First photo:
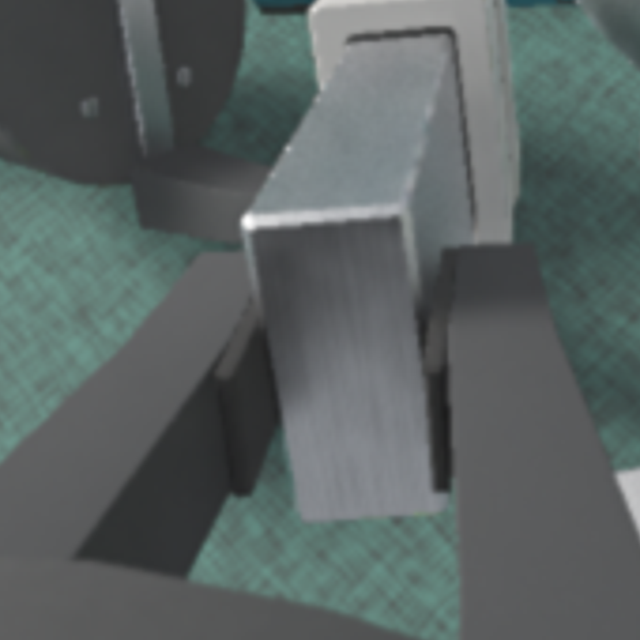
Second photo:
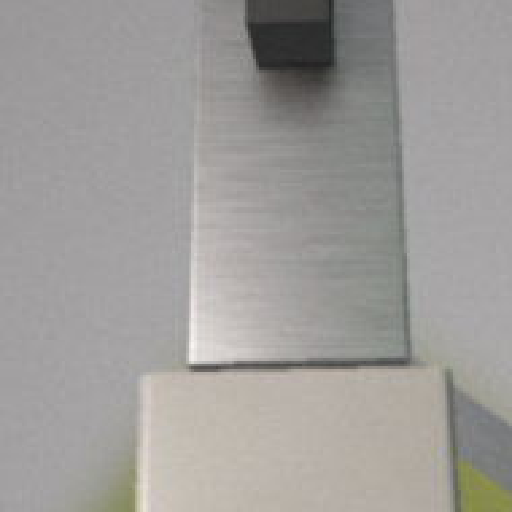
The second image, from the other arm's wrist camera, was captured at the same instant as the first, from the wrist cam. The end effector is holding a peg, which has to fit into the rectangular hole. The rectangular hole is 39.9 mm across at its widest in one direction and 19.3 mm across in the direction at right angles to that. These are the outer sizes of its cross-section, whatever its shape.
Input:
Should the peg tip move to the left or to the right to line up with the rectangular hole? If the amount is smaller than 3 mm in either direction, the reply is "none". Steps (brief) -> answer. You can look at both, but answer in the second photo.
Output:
Tip at (304, 386), rectangular hole at (305, 403)
Gap along the axis ≈ 3.5 mm
Pushed straight in, it lands at (304, 404)
Its miss has a component of 0.6 px to the left
Scale that way ≈ 5.6 px/mm
Offset = 0.6 / 5.6 = 0.1 mm
Answer: none
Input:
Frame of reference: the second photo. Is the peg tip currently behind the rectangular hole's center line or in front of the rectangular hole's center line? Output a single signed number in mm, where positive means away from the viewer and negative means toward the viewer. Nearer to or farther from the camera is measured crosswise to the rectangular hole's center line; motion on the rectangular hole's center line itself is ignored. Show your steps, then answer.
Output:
The second photo: tip at (304, 386), rectangular hole at (305, 403)
The first photo: tip at (412, 146), rectangular hole at (413, 140)
Let g be the gap along the axis, d the offset away from the second photo's camera, and s the offset to the right in the second photo
s ≈ -0.1 mm
In the second photo it looks 3.2 mm out along the axis: 0.93 g - 0.38 d = 3.2
In the first photo it looks 0.1 mm across the axis (right is positive): 0.9 d + 0.44 s = 0.1
Solving: g = 3.5 mm, d = 0.2 mm
Answer: 0.2
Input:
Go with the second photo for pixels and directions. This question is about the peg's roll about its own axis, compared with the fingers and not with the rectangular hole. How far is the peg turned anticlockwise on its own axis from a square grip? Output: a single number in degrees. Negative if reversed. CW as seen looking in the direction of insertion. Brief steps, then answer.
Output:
Across its tip, its midline runs from (201, 388) to (404, 383)
Square in the fingers, that would run from (202, 390) to (405, 381)
So it's rolled about 3° anticlockwise
Answer: 3
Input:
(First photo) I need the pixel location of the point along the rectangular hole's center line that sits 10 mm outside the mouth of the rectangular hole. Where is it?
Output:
(408, 159)
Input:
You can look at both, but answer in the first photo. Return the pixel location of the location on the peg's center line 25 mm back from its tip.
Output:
(398, 197)
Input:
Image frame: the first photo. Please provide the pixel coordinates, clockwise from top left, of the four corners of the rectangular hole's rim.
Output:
(343, 34), (455, 24), (479, 240), (374, 248)
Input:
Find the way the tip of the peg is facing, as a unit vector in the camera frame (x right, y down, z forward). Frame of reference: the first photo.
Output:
[0.02, -0.35, 0.94]
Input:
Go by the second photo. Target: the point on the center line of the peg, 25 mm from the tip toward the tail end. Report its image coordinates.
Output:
(302, 263)
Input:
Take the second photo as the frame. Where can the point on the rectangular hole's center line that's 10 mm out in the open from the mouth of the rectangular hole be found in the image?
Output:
(304, 352)
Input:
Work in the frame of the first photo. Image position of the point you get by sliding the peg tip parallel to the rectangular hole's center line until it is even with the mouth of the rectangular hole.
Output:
(414, 139)
